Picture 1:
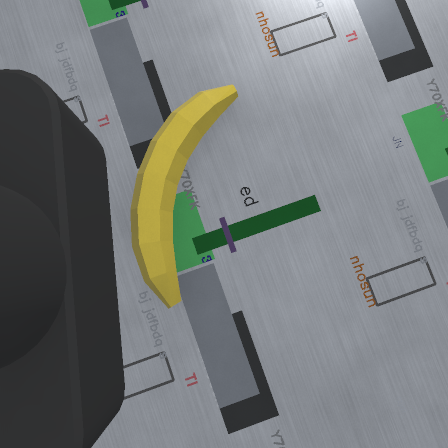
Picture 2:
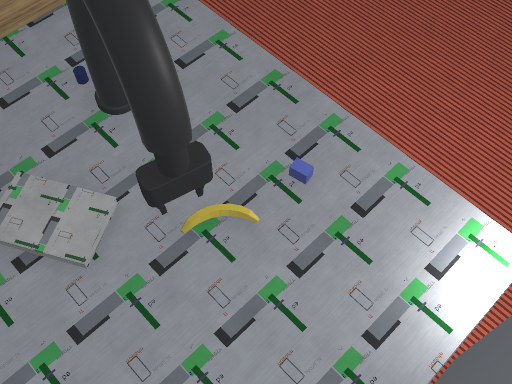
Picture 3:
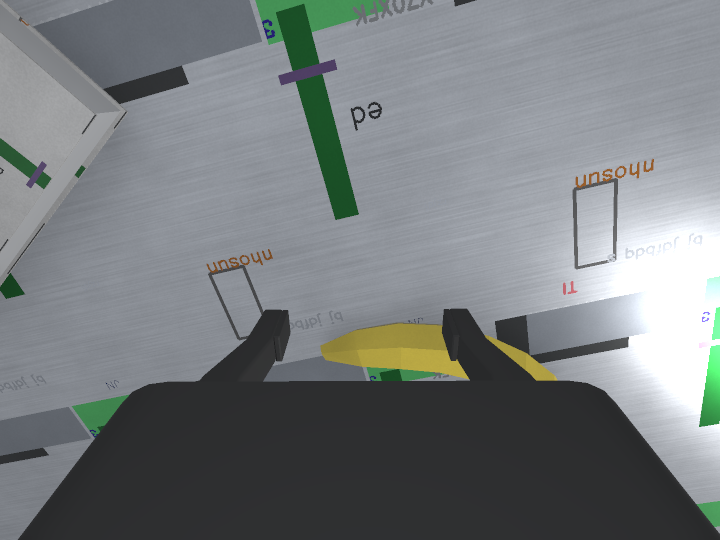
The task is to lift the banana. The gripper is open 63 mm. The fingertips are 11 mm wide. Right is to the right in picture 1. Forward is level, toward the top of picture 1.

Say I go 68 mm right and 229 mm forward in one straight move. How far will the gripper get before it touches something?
All the way
